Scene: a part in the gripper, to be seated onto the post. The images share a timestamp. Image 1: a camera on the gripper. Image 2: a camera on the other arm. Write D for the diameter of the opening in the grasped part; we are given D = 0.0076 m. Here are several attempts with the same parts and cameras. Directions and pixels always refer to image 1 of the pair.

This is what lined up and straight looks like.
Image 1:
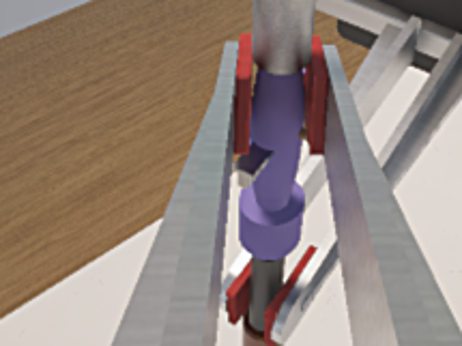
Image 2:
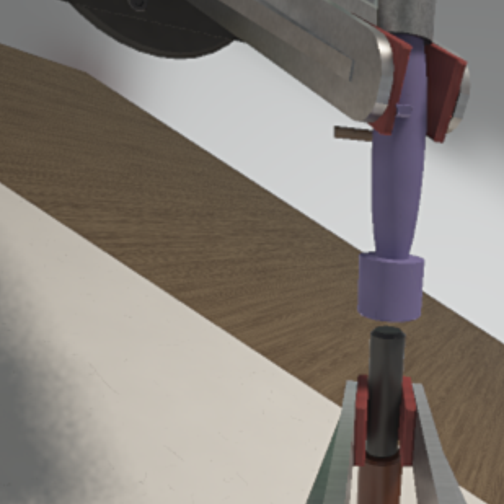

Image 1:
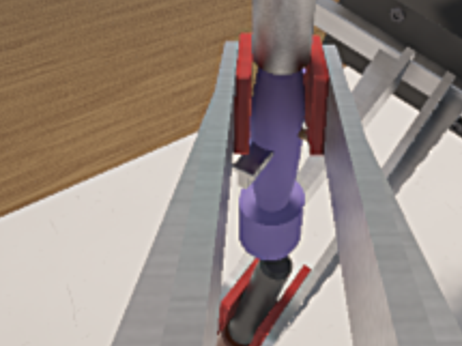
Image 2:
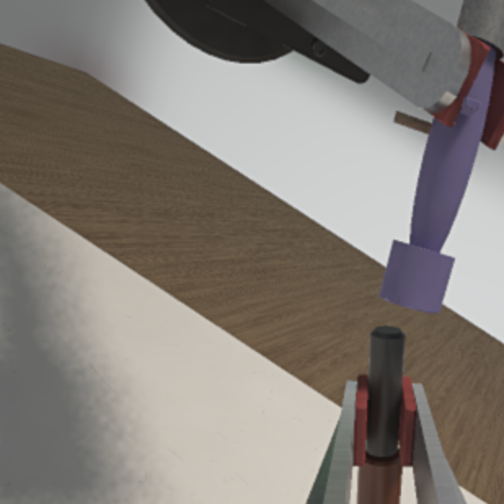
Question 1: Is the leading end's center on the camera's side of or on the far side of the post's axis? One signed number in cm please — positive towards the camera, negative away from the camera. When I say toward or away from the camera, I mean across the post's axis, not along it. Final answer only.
-0.10
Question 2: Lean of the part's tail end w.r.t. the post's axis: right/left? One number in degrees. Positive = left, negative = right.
12

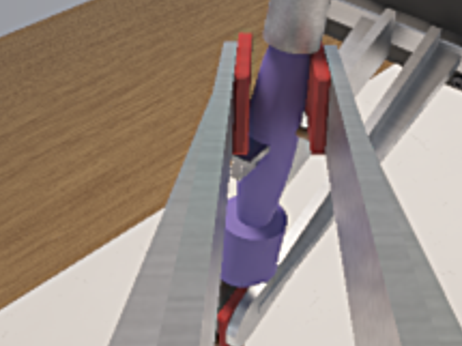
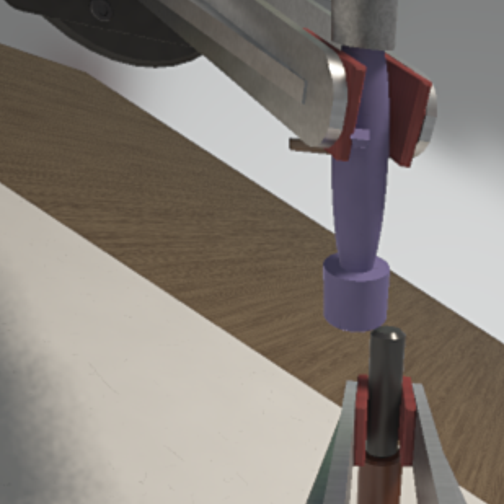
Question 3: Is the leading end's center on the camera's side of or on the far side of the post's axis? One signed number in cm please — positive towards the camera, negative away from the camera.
0.57
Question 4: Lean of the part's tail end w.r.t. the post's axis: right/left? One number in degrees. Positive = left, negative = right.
-9
